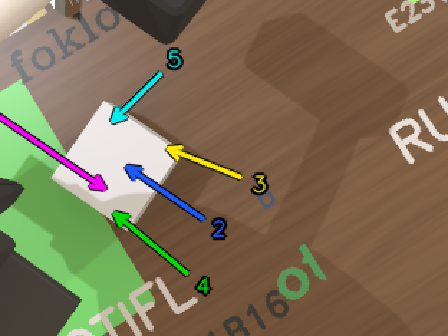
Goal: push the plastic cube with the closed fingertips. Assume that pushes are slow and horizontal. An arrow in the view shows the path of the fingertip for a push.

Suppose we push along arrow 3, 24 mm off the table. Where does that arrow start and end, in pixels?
From [240, 176] to [168, 148]

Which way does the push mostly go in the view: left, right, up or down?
left

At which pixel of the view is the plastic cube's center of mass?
[121, 164]

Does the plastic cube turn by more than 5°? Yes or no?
Yes
